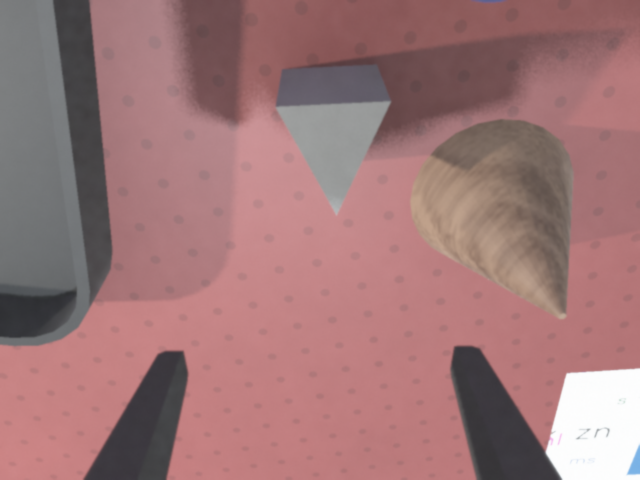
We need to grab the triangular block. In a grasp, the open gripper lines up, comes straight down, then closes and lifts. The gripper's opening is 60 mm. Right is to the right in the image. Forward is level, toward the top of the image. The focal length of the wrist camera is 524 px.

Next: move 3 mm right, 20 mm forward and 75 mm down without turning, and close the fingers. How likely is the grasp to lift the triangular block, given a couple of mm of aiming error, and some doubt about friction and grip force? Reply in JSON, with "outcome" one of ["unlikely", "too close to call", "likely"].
{"outcome": "too close to call"}

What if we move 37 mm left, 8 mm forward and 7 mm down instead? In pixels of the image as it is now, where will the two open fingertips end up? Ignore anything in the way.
[27, 316] and [290, 311]

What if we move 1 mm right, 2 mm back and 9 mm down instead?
[200, 338] and [448, 334]

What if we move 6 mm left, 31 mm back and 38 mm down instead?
[204, 341] and [392, 338]

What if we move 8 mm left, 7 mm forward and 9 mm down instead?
[157, 312] and [414, 308]

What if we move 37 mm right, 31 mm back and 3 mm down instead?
[347, 434] and [574, 430]

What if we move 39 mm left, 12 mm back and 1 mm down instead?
[29, 396] and [280, 391]

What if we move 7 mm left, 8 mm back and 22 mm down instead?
[180, 321] and [403, 317]
